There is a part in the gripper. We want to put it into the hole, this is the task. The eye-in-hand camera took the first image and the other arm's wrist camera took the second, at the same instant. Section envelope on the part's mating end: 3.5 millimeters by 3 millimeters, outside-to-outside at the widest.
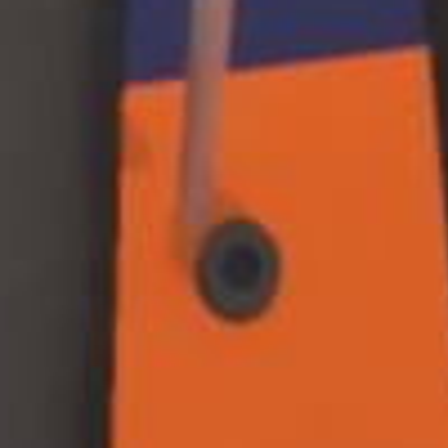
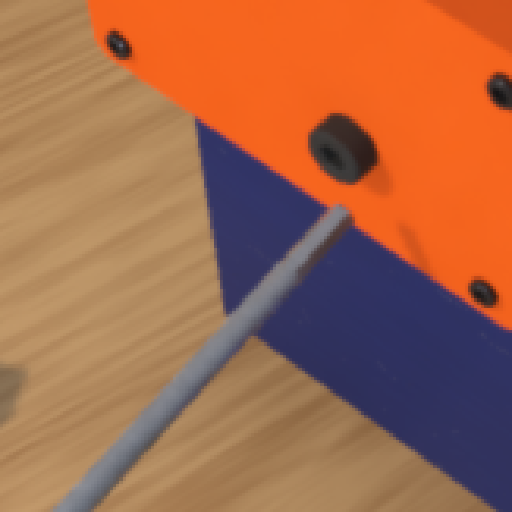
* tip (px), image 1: x=193, y=216
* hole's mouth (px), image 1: x=240, y=265
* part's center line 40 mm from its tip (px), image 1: x=211, y=10
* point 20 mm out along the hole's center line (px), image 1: x=253, y=218
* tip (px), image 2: x=345, y=211
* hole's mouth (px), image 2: x=331, y=159
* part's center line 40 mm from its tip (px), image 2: x=117, y=462
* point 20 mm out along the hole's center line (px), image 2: x=217, y=266
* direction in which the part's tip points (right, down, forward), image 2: [0.61, -0.73, 0.30]
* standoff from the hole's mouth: 2 mm
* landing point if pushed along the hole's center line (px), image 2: x=358, y=198
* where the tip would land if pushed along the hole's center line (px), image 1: x=191, y=221
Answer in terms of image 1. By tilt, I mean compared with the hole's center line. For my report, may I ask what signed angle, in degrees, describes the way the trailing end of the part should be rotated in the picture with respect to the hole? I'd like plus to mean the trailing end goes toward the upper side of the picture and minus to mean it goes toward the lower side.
-11°
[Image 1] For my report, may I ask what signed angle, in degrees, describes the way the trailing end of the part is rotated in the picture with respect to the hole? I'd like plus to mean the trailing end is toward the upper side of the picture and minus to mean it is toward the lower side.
+11°
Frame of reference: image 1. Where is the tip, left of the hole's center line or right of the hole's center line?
left
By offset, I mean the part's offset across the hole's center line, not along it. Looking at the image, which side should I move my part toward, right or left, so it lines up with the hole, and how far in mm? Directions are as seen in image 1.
Right, 5 mm
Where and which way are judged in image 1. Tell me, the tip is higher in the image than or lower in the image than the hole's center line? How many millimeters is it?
higher, 4 mm
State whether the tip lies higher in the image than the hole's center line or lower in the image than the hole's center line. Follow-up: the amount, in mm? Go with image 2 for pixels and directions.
lower, 6 mm
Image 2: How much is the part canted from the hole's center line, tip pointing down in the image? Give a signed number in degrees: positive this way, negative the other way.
-4
